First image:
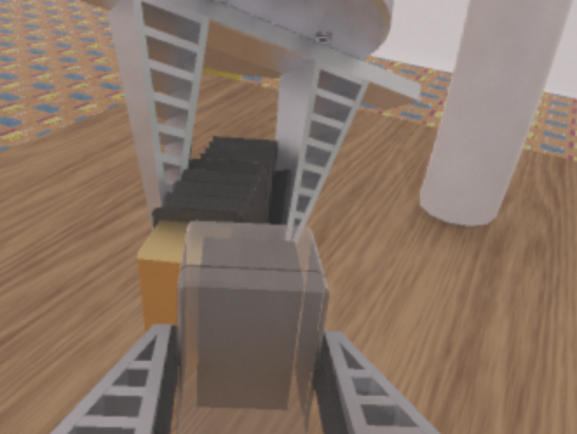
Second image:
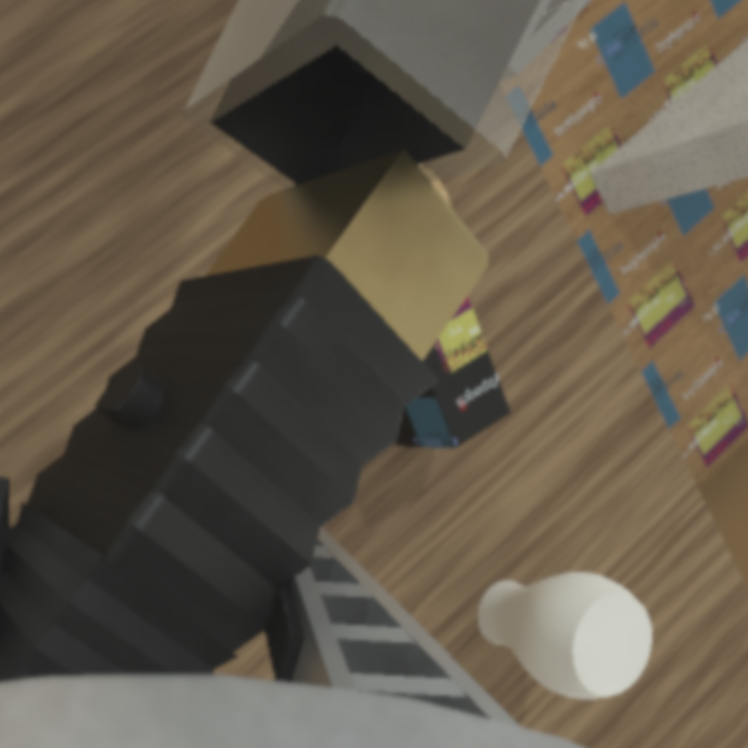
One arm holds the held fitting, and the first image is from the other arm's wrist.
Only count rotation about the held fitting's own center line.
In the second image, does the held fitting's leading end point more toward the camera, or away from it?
away
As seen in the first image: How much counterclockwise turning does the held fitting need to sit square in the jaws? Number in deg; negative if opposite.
-24
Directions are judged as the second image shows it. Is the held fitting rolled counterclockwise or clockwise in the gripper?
clockwise
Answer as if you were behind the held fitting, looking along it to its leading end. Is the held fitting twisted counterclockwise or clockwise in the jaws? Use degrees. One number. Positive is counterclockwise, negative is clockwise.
-24
